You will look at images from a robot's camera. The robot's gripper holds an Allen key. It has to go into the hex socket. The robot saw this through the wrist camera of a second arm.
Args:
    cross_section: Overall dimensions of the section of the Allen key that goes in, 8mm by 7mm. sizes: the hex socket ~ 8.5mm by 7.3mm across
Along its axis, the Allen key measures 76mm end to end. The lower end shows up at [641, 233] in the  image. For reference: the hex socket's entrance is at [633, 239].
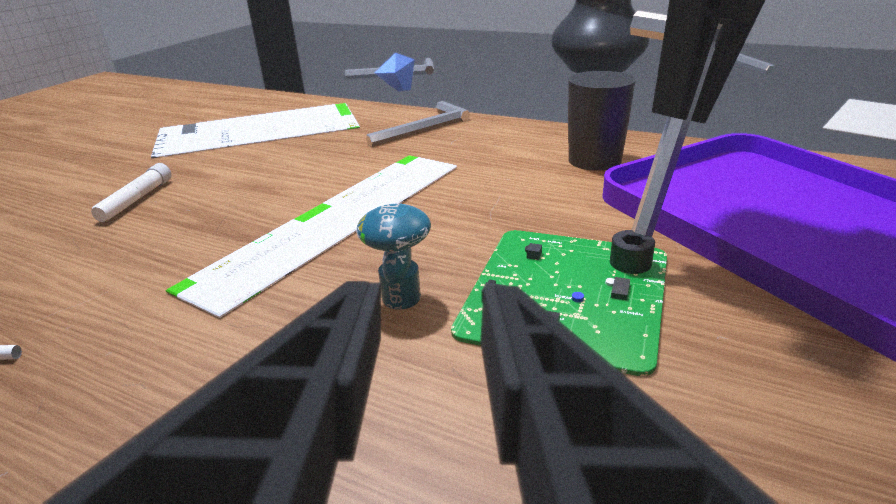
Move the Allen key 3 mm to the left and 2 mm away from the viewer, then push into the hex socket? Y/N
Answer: No. Swing the Allen key's top 9.7° to the left and 16.2° toward the viewer, pivoting on its lower end. Roll it 11.9° anticlockwise, as seen from its top. Then make that move, and push it straight in.
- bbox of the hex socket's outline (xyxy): [622, 234, 644, 244]
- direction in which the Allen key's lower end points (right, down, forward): [-0.20, 0.92, 0.32]
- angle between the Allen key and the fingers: 0.0°
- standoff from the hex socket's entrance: 4 mm
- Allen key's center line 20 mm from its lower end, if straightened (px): [648, 185]
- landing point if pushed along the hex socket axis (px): [640, 242]
